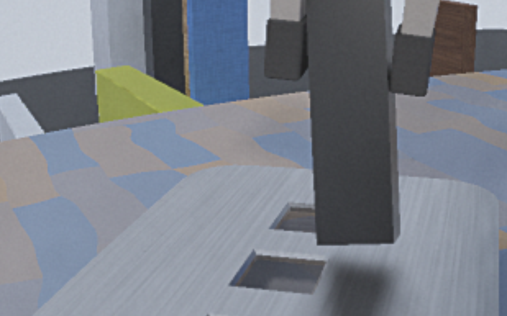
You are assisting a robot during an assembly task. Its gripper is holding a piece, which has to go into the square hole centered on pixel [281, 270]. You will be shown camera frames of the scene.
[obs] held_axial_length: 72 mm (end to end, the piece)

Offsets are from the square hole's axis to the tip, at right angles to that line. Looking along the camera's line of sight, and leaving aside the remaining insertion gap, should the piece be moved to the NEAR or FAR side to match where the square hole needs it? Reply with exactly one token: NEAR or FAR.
NEAR
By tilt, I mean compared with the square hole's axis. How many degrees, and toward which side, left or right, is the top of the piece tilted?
2.6 degrees, left
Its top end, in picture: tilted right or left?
left
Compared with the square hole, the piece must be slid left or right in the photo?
Left
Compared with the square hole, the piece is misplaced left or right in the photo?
Right
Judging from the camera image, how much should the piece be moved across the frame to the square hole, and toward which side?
19.4 mm toward the left
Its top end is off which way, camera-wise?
Away from the camera.
